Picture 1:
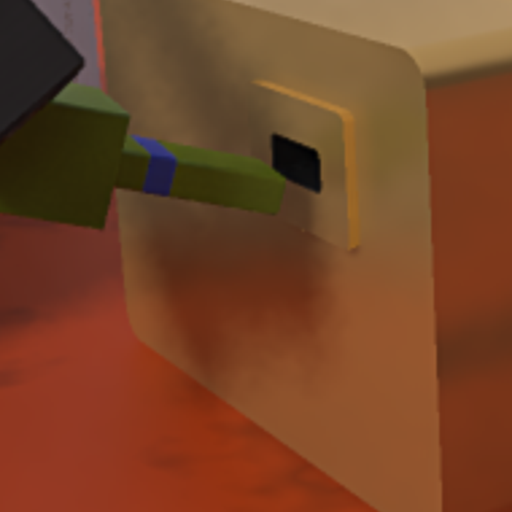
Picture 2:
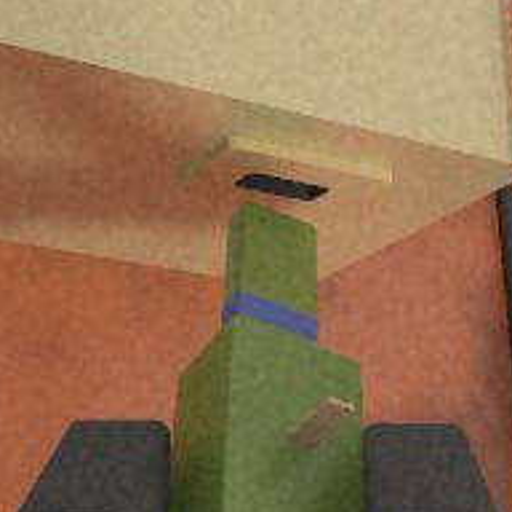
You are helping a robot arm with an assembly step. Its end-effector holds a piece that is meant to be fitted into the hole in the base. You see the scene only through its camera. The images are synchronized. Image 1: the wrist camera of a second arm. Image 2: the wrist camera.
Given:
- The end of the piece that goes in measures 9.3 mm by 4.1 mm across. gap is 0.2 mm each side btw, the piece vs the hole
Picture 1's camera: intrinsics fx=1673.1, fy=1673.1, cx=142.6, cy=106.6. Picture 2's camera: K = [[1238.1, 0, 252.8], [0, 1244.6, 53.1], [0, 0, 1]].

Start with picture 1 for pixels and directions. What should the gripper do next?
Tilt the piece's back end 21° down in the image and 4° towards the camera, pivoting on its tip. Shift the piece 2 mm up in the image and 1 mm towards the camera. Then slide it straight in.
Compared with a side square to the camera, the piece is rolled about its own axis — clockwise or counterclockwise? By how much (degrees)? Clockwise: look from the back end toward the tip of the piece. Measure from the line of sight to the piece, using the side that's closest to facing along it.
11° clockwise
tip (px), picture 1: (268,186)
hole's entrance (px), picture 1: (295,162)
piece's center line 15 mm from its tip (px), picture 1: (135,163)
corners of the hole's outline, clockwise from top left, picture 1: (271,132), (318,152), (321,193), (273,172)
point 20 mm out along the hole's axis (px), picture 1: (126,201)
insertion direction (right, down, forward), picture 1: [0.89, -0.18, 0.41]
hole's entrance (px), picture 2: (281,187)
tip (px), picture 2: (273,223)
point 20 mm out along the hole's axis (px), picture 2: (280,374)
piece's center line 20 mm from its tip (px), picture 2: (268,381)
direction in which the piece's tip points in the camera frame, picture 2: [0.04, -0.66, 0.75]
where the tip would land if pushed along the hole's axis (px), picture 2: (273,192)
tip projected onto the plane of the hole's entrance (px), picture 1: (296,180)
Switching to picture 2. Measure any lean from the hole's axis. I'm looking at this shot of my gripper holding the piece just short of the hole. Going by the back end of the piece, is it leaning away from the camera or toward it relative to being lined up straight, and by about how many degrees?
Toward the camera, 22°
